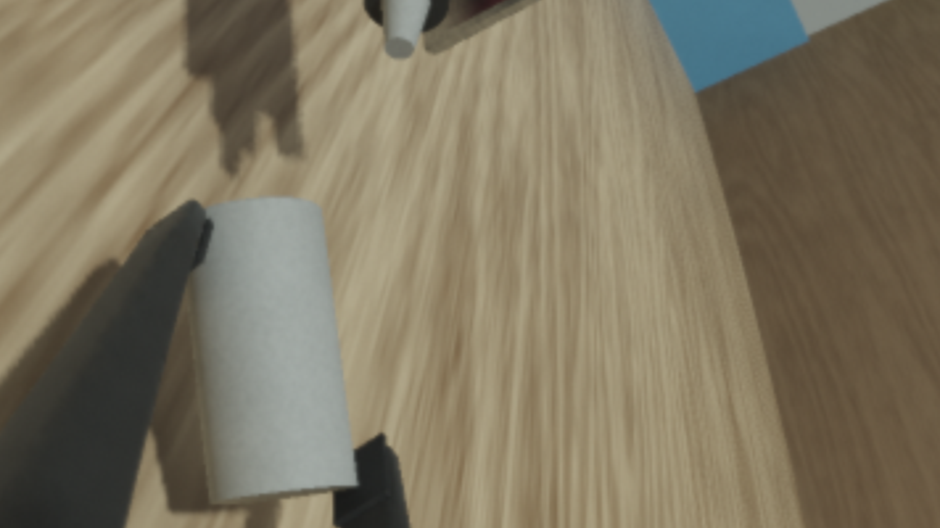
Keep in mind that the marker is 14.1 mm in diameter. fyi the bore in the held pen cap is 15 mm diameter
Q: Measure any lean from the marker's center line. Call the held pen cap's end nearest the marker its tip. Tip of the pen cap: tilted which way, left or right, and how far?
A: 17° to the left
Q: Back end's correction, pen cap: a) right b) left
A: b
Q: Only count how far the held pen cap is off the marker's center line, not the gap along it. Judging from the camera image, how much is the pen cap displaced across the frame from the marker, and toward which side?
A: 15.6 mm toward the left
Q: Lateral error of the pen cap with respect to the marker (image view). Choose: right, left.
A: Left
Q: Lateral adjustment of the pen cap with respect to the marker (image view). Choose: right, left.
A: Right
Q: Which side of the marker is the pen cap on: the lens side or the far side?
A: the far side
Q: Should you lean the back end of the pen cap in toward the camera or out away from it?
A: toward
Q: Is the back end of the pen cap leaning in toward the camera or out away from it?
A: away
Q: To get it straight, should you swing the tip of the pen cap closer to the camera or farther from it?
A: farther
